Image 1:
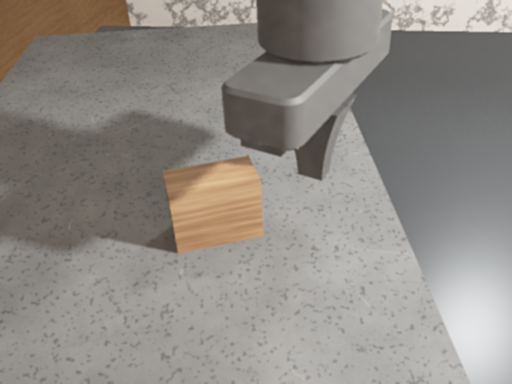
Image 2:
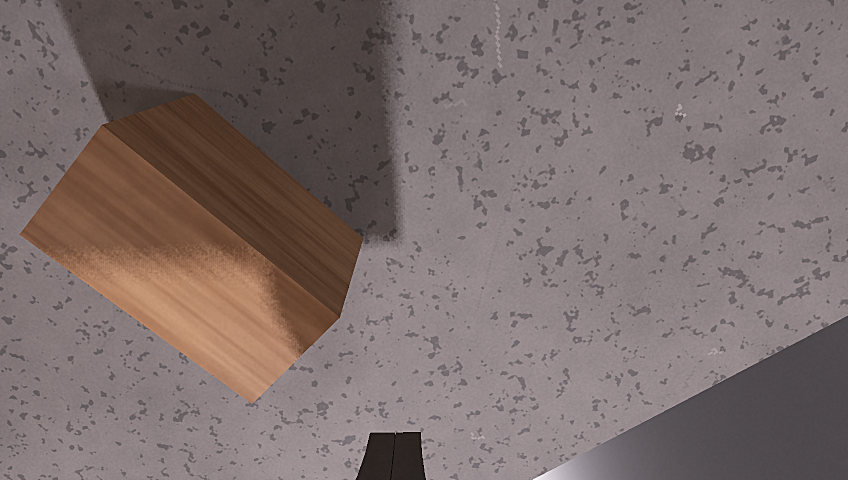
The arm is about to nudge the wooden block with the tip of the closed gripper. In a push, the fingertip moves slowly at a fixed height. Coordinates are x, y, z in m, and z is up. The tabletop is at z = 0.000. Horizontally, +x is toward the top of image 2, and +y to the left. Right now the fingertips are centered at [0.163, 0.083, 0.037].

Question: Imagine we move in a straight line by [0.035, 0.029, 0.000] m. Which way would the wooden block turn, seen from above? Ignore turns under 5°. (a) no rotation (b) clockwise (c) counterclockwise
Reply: a
